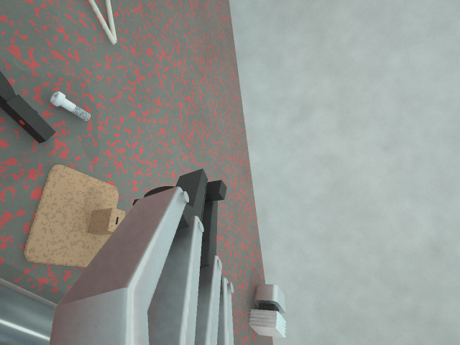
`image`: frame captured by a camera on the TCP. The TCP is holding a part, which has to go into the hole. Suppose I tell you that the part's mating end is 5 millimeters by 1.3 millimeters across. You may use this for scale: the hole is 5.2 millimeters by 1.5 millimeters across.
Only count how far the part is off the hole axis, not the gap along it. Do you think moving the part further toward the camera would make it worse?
No
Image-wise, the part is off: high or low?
High
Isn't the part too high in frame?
Yes
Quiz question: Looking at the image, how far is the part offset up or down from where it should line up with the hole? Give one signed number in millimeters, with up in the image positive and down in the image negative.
+10.6 mm
